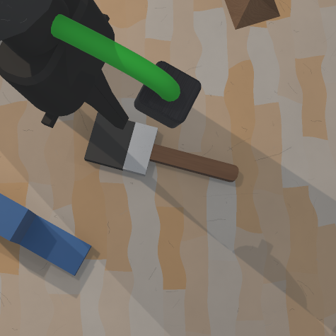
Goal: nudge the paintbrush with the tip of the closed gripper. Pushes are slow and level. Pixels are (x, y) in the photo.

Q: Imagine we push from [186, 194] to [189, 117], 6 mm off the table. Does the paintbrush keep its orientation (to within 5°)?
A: No.
